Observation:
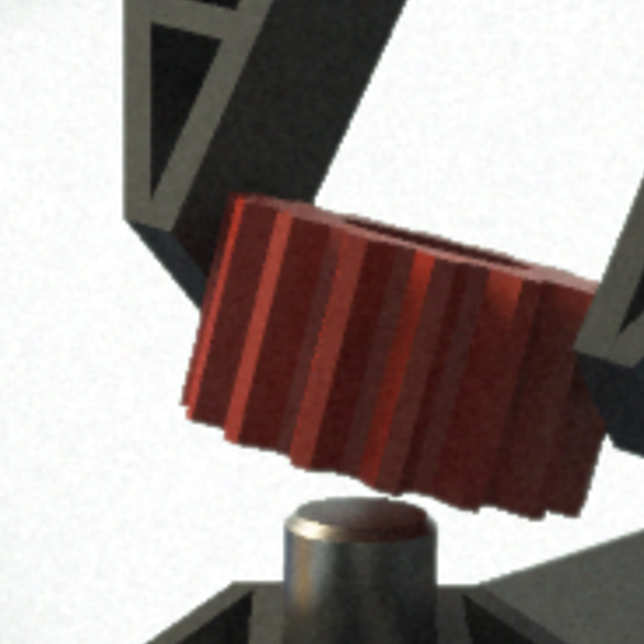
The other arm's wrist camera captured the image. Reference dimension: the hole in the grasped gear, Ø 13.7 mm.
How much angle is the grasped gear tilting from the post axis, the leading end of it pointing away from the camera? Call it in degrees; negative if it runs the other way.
-3
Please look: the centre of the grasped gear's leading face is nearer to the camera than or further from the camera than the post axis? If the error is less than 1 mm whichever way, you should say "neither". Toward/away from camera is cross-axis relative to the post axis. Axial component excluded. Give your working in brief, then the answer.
Leading end at (381, 455), post at (361, 511)
Gap along the axis ≈ 3.6 mm
Pushed straight on, it lands at (380, 505)
Its miss has a component of 7.1 px further from the camera
Scale that way ≈ 3.5 px/mm
Offset = 7.1 / 3.5 = 2.0 mm
Answer: Further
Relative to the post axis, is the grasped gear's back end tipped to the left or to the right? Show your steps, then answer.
Leading end at (381, 455)
10 mm back along its center line: (418, 316)
If it were straight, that would be at (385, 312)
The difference has a component of 33.6 px to the right
At about 14.64 px/mm, that's 33.6 / 14.64 = 2.3 mm
Its back end leans asin(2.3 / 10) = 13° that way, so its leading end points to the left
Answer: Right
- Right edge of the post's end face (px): (427, 513)
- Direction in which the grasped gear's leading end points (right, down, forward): [-0.24, 0.95, 0.20]
